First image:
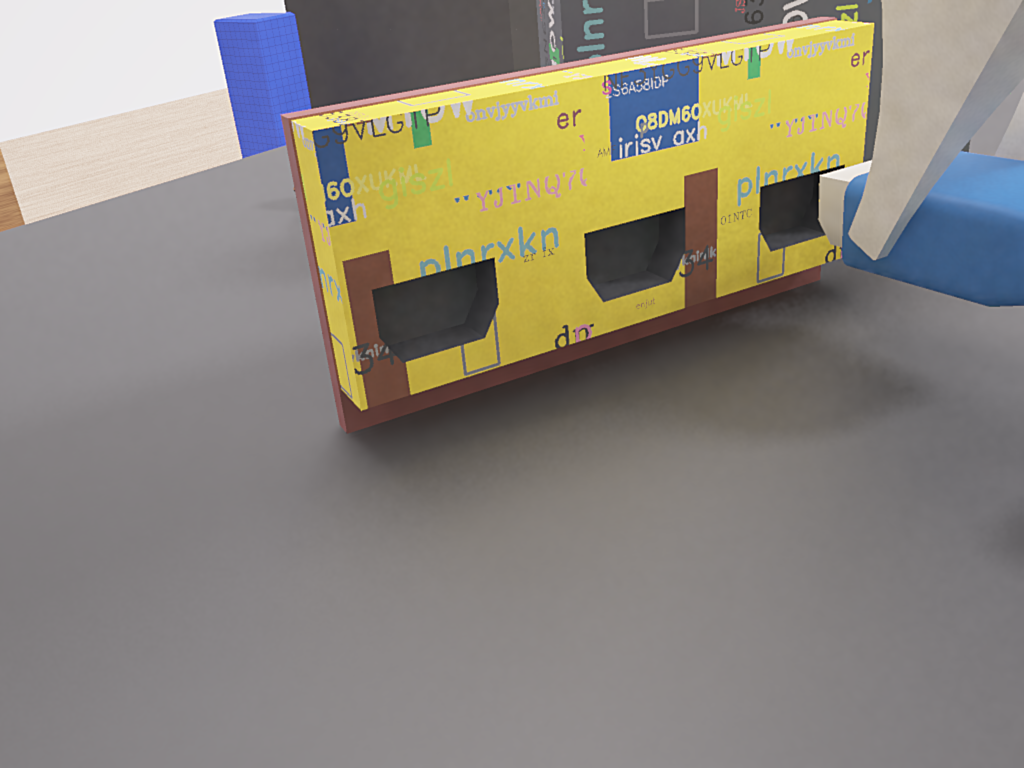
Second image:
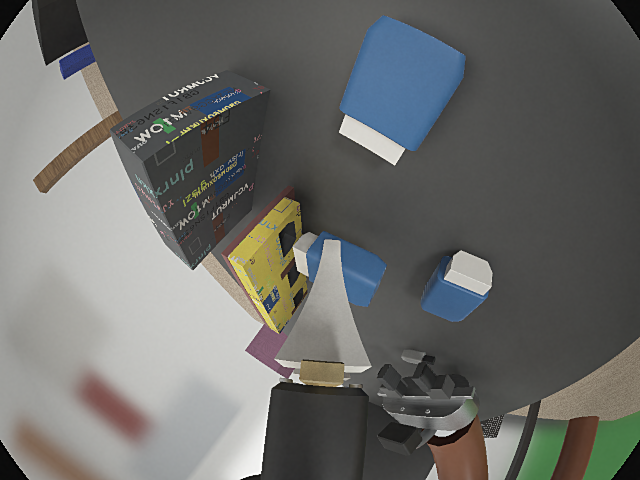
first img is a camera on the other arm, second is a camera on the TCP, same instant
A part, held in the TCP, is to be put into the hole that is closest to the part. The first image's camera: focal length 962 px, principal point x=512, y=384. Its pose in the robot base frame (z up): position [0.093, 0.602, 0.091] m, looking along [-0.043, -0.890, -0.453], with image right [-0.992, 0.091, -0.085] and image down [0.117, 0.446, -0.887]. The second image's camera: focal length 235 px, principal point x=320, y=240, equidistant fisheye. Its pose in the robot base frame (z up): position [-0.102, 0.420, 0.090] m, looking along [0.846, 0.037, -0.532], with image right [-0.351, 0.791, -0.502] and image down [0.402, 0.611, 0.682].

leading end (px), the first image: x=860, y=199
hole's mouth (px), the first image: x=801, y=209
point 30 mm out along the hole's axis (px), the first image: x=918, y=244
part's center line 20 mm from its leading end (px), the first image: x=947, y=217
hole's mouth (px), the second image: x=288, y=238
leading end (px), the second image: x=302, y=250
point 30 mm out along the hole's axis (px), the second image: x=333, y=260
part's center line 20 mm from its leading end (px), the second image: x=334, y=266
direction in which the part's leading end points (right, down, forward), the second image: [-0.85, -0.40, 0.35]
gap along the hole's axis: 12.9 mm
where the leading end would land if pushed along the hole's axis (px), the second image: x=283, y=240
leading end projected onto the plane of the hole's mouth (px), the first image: x=812, y=186
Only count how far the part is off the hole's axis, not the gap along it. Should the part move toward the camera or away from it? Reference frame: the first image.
toward
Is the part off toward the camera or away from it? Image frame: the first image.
away
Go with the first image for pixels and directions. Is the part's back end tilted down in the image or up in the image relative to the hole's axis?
up
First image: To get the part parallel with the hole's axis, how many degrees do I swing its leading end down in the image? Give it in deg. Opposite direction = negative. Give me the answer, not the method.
-2
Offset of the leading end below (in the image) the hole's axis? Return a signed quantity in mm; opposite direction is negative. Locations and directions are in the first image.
-5.2
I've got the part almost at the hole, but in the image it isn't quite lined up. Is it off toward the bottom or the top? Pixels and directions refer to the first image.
top
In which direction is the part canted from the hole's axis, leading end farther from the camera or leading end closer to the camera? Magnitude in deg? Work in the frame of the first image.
1° closer
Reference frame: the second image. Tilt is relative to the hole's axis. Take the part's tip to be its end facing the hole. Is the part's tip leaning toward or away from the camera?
It's leaning away from the camera.
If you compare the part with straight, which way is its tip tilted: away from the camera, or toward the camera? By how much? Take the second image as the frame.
Away from the camera, 2 degrees
